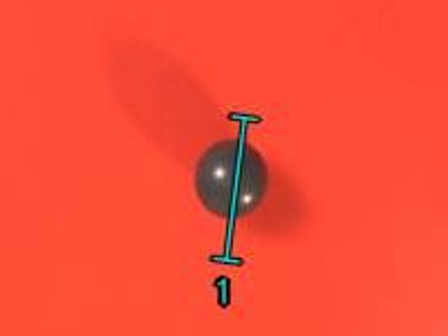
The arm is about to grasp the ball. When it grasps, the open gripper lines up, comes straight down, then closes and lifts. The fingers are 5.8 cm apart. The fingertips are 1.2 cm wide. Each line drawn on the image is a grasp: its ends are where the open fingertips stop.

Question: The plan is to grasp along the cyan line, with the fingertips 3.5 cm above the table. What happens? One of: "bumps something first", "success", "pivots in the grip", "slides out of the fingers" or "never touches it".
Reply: never touches it
